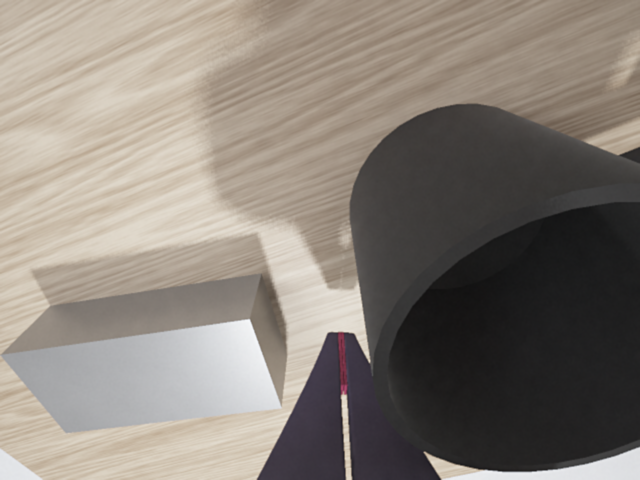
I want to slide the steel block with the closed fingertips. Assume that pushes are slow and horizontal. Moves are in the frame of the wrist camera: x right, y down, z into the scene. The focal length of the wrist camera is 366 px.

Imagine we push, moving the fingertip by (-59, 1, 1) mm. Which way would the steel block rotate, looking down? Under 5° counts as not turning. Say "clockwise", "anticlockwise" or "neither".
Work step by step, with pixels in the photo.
The push goes from (340, 335) to (213, 336).
In the photo, it goes mostly left.
The center of mass is at (161, 355). Projected to the push's height, it's at (158, 360).
The push's line passes above the center of mass.
Pushing left, above the center of mass, turns it counterclockwise.
Answer: anticlockwise
